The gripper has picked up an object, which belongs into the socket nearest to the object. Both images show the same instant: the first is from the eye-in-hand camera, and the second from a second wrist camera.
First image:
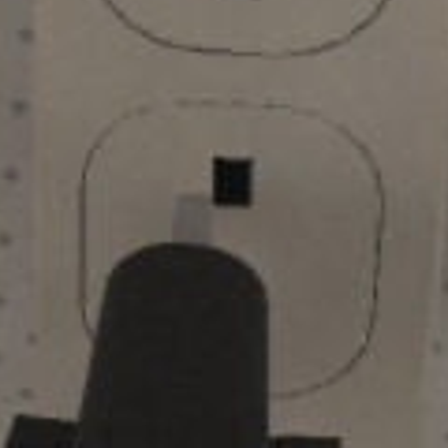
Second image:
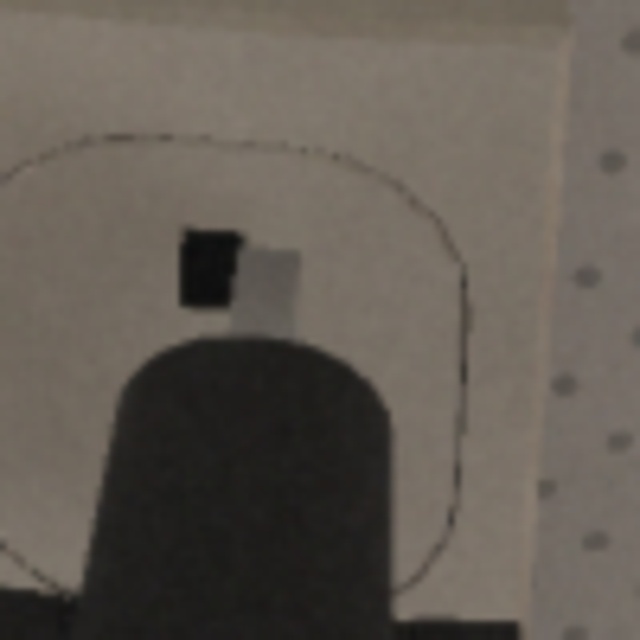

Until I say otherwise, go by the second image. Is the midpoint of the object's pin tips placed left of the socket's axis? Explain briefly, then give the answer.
Tip at (265, 412), socket at (211, 397)
Gap along the axis ≈ 4.6 mm
Pushed straight in, it lands at (269, 377)
Its miss has a component of 55.3 px right
Scale that way ≈ 14.57 px/mm
Offset = 55.3 / 14.57 = 3.8 mm
Answer: No
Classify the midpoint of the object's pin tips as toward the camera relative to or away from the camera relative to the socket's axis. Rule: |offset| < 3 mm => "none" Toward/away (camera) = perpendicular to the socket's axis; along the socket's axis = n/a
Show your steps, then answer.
The second image: tip at (265, 412), socket at (211, 397)
The first image: tip at (192, 292), socket at (229, 259)
Let g be the gap along the axis, d the offset away from the second image's camera, and s the offset to the right in the second image
s ≈ 3.8 mm
In the second image it looks 0.6 mm out along the axis: 0.57 g + 0.82 d - 0.02 s = 0.6
In the first image it looks 4.3 mm out along the axis: 0.53 g - 0.84 d - 0.05 s = 4.3
Solving: g = 4.7 mm, d = -2.4 mm
Answer: none
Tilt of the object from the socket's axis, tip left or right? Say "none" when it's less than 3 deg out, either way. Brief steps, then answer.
Tip at (265, 412)
20 mm back along its center line: (249, 585)
If it were straight, that would be at (249, 585)
The difference has a component of 0.0 px left
At about 16.75 px/mm, that's 0.0 / 16.75 = 0.0 mm
Its back end leans asin(0.0 / 20) = 0° that way
Answer: none
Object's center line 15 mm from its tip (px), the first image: (185, 365)
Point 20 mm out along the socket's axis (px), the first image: (224, 354)
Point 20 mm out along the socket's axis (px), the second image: (189, 562)
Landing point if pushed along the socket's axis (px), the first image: (194, 272)
